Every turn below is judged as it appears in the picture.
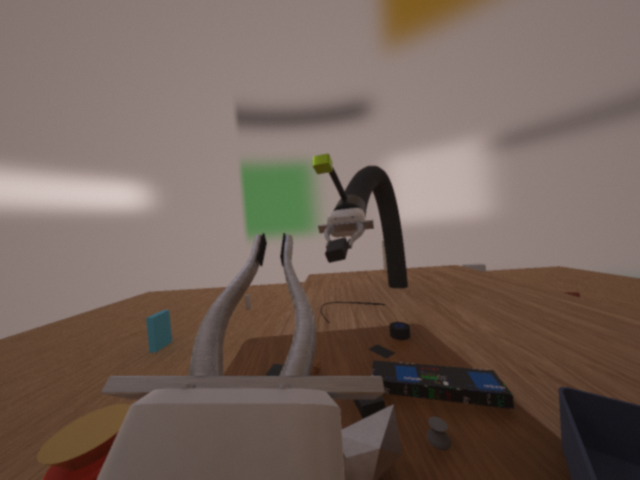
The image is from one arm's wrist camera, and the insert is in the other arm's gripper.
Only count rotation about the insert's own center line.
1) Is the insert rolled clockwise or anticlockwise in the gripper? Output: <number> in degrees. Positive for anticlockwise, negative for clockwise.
11
